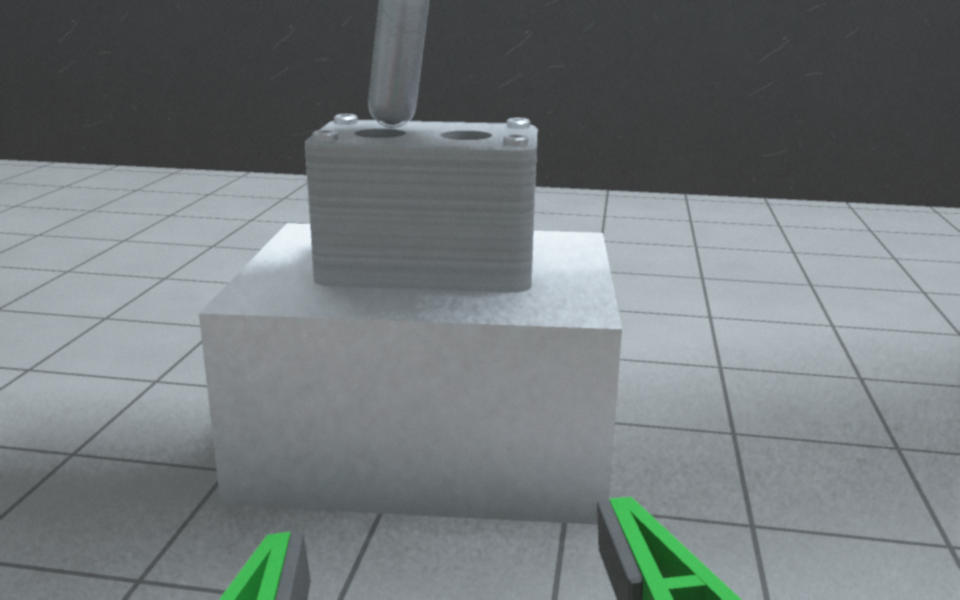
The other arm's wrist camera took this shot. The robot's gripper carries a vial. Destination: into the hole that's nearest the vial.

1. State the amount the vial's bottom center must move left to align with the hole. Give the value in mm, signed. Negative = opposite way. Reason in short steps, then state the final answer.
Bottom at [389, 127], hole at [380, 133]
Gap along the axis ≈ 1.5 mm
Pushed straight in, it lands at [389, 132]
Its miss has a component of 9.5 px right
Scale that way ≈ 3.62 px/mm
Offset = 9.5 / 3.62 = 2.6 mm
Final answer: 2.6
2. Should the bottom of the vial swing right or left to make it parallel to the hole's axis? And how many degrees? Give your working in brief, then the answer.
Bottom at [389, 127]
30 mm back along its center line: [402, 14]
If it were straight, that would be at [386, 13]
The difference has a component of 16.1 px right
At about 3.78 px/mm, that's 16.1 / 3.78 = 4.3 mm
Its top leans asin(4.3 / 30) = 8° that way, so its bottom points left
Final answer: Right, 8°
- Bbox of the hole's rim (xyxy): [354, 128, 406, 138]
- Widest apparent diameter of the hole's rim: 52 px
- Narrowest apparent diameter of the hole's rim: 10 px
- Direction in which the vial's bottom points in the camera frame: [-0.15, 0.94, 0.32]
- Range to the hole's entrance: 24.8 cm
